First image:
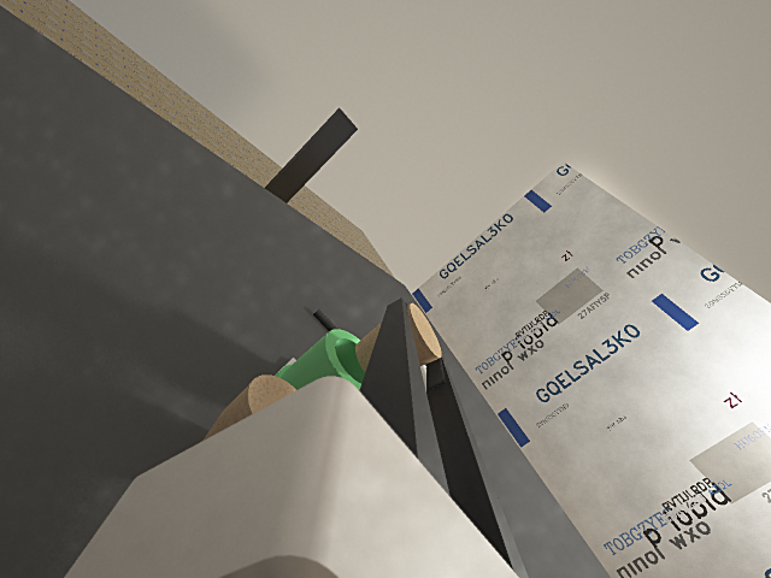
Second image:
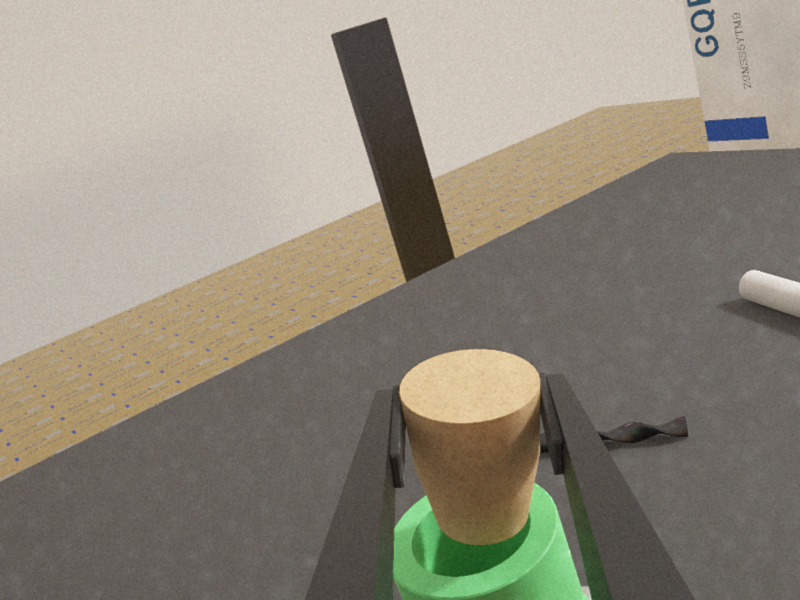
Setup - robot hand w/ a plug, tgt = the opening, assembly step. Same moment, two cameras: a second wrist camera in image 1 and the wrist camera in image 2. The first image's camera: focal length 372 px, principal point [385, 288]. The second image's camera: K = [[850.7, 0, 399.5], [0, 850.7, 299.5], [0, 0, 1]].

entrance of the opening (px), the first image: [356, 361]
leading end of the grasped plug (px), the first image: [367, 361]
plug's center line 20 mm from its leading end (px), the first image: [399, 344]
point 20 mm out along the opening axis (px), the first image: [382, 338]
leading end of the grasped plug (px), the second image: [481, 513]
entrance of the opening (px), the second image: [470, 530]
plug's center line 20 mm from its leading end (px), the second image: [475, 444]
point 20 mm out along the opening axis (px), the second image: [446, 465]
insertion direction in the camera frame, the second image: [0.31, 0.87, 0.39]
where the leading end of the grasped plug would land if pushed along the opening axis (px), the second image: [486, 527]
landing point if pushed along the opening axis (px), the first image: [361, 365]
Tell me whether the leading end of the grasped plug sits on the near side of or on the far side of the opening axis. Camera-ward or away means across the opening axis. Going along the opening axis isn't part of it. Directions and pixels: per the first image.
far side
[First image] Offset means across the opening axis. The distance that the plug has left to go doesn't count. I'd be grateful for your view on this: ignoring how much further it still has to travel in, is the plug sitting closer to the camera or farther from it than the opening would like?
farther
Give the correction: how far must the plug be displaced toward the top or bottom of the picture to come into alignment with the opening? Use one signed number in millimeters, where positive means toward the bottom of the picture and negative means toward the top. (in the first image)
-3.8 mm
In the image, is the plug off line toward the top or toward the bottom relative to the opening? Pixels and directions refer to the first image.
Toward the bottom
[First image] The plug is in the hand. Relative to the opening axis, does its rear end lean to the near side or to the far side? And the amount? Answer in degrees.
far side, 4.2 deg
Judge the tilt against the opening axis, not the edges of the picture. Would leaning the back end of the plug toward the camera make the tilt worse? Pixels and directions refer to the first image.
No
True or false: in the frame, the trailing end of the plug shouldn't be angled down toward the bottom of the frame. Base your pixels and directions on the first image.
True
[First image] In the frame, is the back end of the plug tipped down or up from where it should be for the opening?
down
